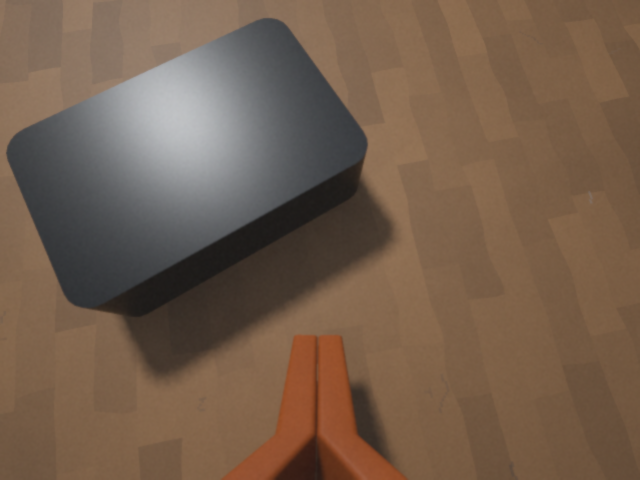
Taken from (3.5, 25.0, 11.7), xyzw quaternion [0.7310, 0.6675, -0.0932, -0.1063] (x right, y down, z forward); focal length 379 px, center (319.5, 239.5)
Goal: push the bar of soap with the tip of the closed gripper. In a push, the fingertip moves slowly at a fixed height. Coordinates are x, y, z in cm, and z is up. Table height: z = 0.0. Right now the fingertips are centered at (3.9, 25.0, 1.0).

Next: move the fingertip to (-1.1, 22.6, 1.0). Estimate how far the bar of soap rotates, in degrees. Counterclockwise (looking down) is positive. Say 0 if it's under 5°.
0

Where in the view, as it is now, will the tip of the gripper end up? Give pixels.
(224, 200)

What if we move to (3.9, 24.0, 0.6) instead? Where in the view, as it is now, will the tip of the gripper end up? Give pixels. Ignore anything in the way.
(282, 366)
